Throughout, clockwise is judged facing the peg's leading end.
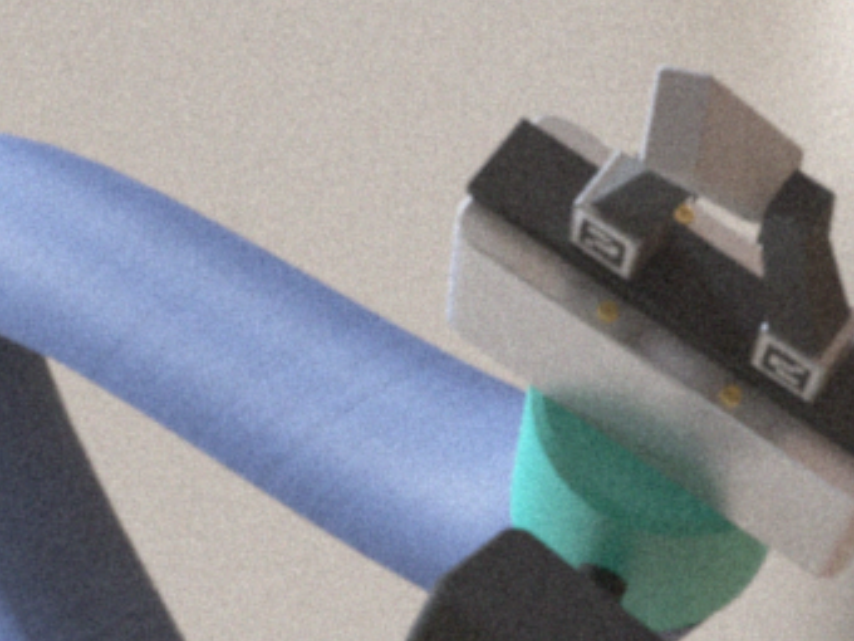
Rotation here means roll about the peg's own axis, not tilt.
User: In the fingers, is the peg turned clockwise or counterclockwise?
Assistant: Counterclockwise
